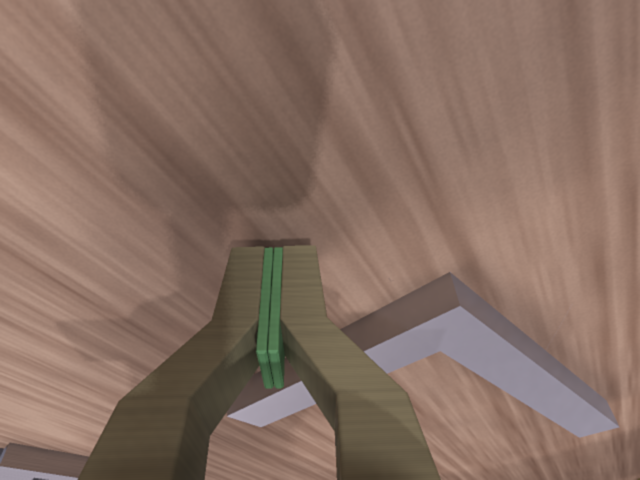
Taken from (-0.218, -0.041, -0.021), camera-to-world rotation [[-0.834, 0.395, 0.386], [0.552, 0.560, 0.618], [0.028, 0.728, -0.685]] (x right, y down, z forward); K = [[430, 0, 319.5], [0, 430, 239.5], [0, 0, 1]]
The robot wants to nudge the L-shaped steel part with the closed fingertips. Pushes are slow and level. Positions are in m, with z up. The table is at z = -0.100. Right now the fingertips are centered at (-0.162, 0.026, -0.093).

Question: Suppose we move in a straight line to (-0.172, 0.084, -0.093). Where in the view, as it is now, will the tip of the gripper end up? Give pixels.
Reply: (407, 347)

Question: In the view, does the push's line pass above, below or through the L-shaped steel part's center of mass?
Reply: Through it

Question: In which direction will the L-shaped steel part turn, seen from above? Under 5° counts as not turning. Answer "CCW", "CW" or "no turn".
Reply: no turn

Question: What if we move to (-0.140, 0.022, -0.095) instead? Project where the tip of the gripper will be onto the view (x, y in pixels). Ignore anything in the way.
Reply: (205, 284)

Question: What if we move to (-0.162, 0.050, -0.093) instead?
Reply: (326, 310)
